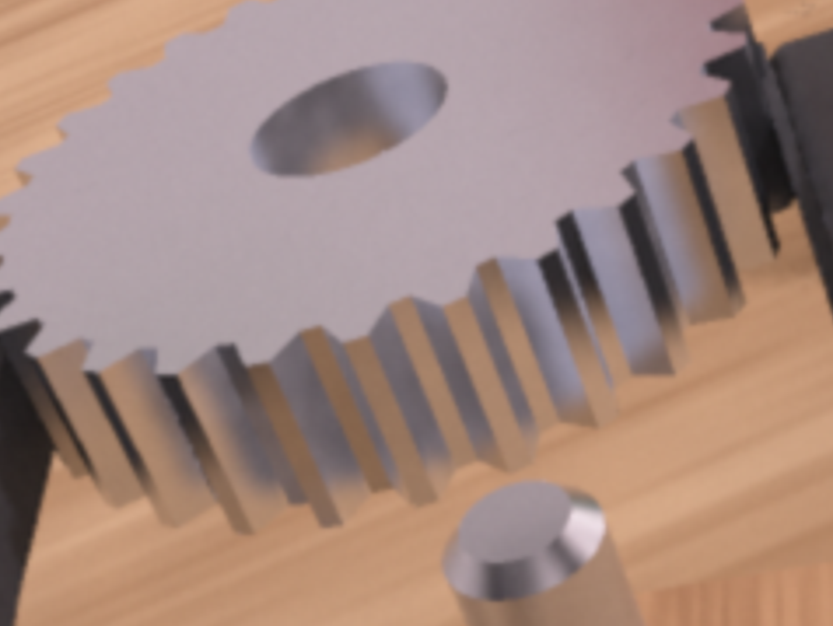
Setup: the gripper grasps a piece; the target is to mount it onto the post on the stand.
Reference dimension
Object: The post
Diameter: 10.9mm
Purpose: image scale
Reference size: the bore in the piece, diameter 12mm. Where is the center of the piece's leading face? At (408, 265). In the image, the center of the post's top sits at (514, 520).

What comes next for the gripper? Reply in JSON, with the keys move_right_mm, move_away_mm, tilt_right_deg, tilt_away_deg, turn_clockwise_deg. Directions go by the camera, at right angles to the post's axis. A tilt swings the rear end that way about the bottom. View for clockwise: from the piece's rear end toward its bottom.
{"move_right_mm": 0.2, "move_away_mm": 0.1, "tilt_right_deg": 0, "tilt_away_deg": 0, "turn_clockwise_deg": 0}
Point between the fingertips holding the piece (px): (399, 204)
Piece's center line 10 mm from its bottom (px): (350, 123)
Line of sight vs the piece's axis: 60.3°
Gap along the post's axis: 20.4 mm
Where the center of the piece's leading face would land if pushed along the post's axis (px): (512, 523)
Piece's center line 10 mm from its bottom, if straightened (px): (350, 123)
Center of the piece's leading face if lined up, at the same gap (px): (409, 262)
